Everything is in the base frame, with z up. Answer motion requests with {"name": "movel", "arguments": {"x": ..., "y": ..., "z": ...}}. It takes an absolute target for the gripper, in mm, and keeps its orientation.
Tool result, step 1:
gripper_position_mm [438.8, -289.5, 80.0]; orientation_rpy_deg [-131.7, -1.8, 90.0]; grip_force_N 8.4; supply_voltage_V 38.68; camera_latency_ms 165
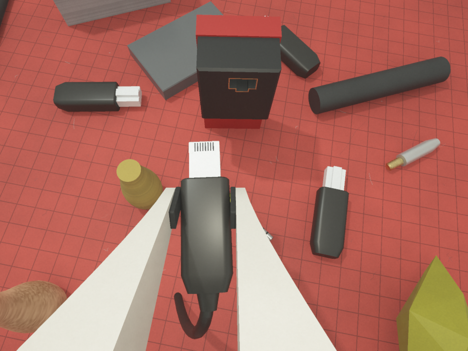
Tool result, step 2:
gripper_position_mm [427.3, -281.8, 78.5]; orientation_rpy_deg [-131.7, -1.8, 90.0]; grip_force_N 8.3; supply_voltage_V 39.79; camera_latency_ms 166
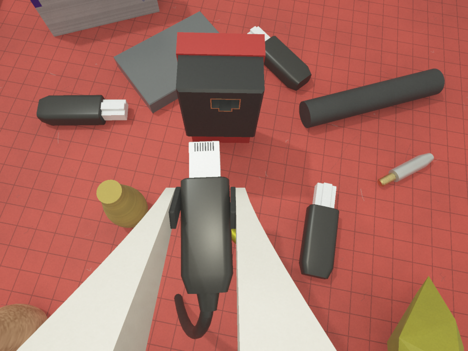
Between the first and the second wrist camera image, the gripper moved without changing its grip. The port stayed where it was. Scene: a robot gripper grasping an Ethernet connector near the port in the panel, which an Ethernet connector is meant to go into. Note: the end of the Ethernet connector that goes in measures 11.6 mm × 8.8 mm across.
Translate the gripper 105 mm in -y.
{"name": "movel", "arguments": {"x": 427.3, "y": -386.8, "z": 78.5}}
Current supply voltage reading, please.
39.79 V
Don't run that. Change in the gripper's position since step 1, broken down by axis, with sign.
[-11.5, 7.7, -1.5]
